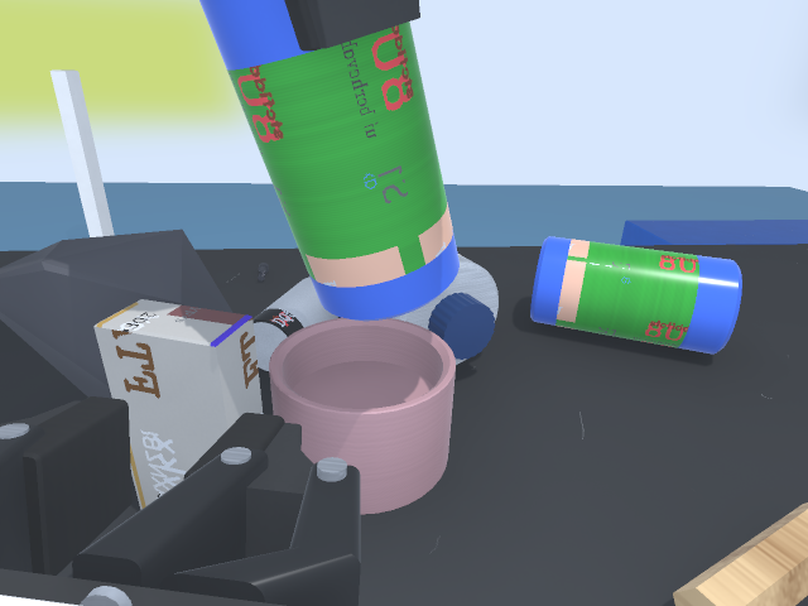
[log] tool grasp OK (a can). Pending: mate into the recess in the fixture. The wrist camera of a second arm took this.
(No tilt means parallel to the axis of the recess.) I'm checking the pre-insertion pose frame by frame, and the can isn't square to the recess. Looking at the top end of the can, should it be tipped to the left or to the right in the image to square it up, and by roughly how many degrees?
To the right, about 16°
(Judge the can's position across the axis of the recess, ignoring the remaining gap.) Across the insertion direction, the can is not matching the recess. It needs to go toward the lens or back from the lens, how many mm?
Toward the lens, 8.6 mm.
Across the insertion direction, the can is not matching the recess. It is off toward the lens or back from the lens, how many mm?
Back from the lens, 8.6 mm.
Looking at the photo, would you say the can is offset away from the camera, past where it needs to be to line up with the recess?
Yes
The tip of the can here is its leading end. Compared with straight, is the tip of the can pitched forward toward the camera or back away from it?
The tip is pitched back away from the camera.
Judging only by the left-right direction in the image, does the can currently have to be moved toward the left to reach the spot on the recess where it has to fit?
Yes
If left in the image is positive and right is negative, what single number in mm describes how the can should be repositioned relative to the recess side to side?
+8.1 mm
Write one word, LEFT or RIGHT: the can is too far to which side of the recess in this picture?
RIGHT
